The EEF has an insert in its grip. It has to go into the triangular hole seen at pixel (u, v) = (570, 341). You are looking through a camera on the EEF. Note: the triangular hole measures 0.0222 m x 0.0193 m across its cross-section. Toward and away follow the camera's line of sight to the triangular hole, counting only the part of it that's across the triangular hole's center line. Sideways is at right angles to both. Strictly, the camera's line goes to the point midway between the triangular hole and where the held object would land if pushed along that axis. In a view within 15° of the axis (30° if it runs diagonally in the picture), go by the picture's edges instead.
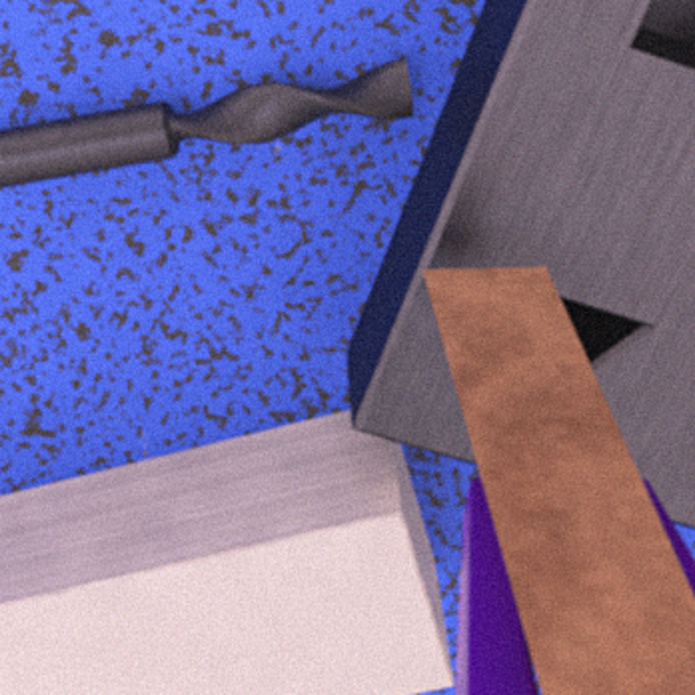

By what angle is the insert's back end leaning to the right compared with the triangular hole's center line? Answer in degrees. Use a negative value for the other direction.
0
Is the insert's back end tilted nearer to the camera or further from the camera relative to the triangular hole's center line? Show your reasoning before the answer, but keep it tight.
If it were straight, the insert would be seen about 26° from end-on
It's seen about 34° from end-on
Its back end leans 34 - 26 = 8° further from the camera, so its tip points nearer to the camera
=> further
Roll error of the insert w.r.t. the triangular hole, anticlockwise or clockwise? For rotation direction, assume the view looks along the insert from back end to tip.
anticlockwise
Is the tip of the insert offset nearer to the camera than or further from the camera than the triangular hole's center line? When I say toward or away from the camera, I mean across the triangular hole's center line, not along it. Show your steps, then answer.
Tip at (480, 298), triangular hole at (570, 341)
Gap along the axis ≈ 13.5 mm
Pushed straight in, it lands at (470, 264)
Its miss has a component of 106.7 px nearer to the camera
Scale that way ≈ 5.25 px/mm
Offset = 106.7 / 5.25 = 20.3 mm
=> nearer
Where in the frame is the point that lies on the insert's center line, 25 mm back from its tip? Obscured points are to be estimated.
(513, 393)
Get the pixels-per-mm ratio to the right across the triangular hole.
5.9
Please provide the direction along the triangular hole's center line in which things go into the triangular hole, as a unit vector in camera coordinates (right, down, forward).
[0.02, -0.43, 0.90]
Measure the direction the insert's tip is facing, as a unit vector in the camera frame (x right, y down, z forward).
[-0.04, -0.54, 0.84]
